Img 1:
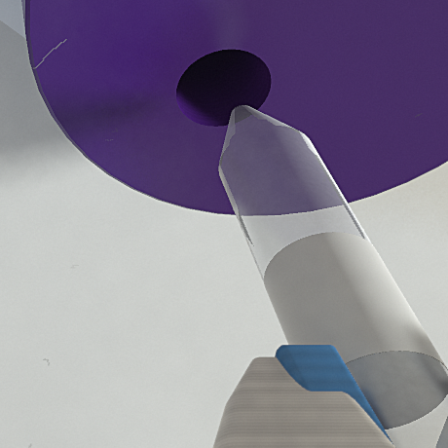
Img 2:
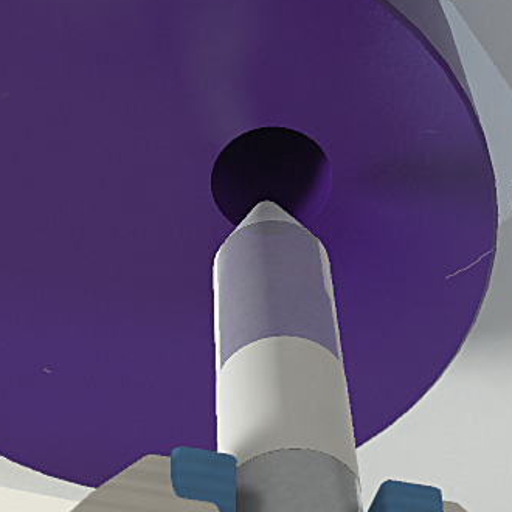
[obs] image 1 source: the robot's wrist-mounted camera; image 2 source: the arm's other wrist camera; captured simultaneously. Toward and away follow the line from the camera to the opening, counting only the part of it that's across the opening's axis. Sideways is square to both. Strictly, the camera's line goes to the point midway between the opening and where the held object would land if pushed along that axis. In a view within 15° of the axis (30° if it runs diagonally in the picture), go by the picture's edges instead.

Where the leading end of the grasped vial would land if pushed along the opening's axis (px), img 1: [229, 88]
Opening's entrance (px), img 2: [271, 182]
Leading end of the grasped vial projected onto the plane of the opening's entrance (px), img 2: [264, 182]
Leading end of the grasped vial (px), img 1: [241, 113]
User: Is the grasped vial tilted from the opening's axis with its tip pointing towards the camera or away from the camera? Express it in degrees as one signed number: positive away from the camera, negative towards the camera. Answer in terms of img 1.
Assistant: 0
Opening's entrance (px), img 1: [223, 89]
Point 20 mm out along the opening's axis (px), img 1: [262, 169]
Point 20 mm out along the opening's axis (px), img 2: [280, 278]
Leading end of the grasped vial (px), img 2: [266, 213]
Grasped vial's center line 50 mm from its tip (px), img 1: [389, 409]
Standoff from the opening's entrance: 6.9 mm
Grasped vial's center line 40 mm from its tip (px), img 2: [285, 440]
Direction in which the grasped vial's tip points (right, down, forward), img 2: [-0.05, -0.74, 0.68]
